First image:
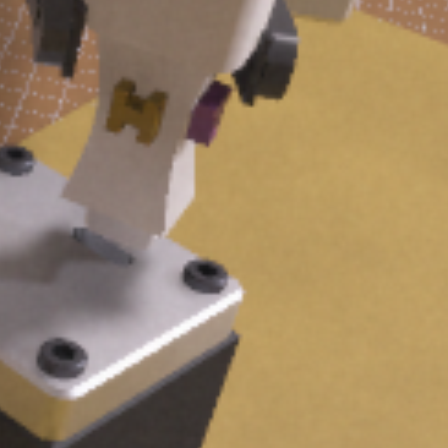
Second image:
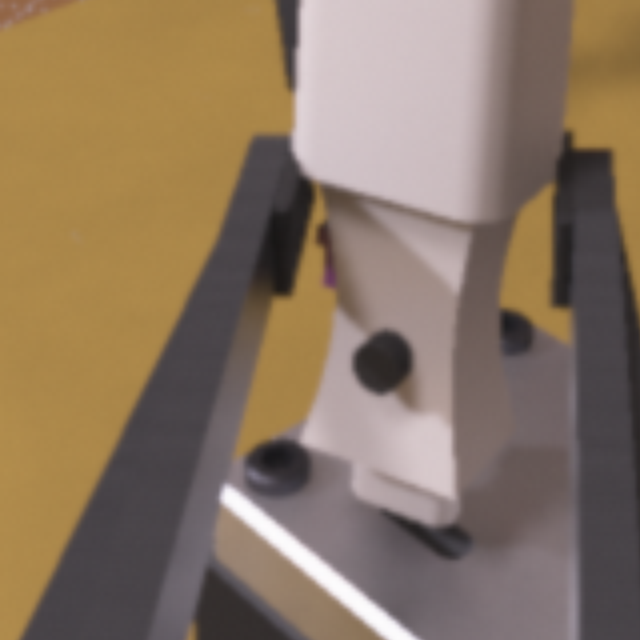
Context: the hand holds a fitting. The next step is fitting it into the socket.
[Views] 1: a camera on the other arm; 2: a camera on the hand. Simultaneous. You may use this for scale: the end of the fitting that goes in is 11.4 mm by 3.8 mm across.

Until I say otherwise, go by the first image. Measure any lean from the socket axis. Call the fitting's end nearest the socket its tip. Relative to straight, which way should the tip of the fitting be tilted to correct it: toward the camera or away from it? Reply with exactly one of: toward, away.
toward
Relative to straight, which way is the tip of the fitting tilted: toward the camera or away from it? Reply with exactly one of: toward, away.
away
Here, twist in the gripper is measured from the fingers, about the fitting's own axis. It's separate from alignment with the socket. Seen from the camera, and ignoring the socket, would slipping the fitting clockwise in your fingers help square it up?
No
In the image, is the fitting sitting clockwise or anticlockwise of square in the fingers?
clockwise
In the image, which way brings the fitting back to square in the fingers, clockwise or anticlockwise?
anticlockwise
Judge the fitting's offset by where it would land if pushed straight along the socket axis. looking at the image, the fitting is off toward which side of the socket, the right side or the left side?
the right side
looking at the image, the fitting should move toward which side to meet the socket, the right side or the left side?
the left side
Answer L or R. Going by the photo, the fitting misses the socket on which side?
R
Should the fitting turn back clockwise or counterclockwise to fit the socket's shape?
clockwise
